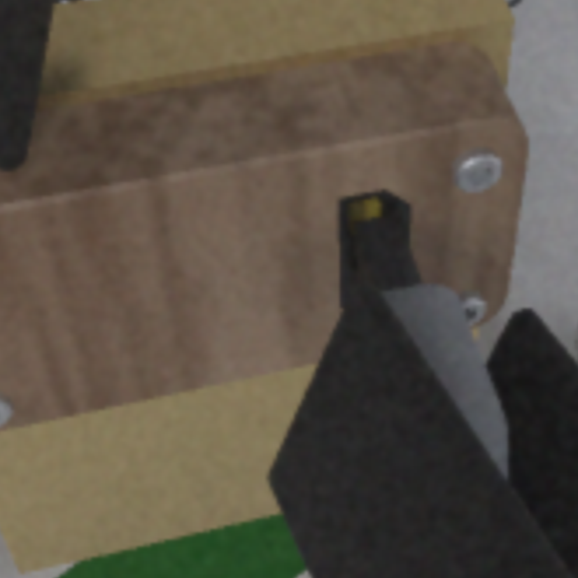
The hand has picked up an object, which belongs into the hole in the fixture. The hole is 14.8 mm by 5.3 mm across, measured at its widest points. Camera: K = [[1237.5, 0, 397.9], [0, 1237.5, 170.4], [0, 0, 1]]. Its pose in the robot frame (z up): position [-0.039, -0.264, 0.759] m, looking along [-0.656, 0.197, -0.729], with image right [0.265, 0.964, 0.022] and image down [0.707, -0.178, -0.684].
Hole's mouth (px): (374, 248)
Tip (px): (379, 262)
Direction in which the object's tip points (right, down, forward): [-0.26, -0.71, 0.66]
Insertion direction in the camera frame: [-0.26, -0.71, 0.66]
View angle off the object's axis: 52.7 degrees
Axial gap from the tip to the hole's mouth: 2 mm
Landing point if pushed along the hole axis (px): (374, 248)
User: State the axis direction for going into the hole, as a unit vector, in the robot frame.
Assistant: [-1.00, 0.00, 0.00]
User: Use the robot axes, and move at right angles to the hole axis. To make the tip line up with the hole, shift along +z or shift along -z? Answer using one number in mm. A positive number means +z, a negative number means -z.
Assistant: 0
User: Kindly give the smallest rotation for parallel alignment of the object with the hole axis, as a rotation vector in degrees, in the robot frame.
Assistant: [0, 0, 0]
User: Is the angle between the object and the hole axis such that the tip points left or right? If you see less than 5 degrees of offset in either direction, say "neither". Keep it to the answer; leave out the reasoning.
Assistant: neither
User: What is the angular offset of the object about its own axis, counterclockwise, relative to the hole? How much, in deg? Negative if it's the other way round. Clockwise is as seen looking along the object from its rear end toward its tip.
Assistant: 2.0
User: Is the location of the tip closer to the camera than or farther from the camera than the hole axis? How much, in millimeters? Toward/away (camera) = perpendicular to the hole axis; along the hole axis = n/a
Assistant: 0 mm
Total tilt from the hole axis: 0.0 degrees
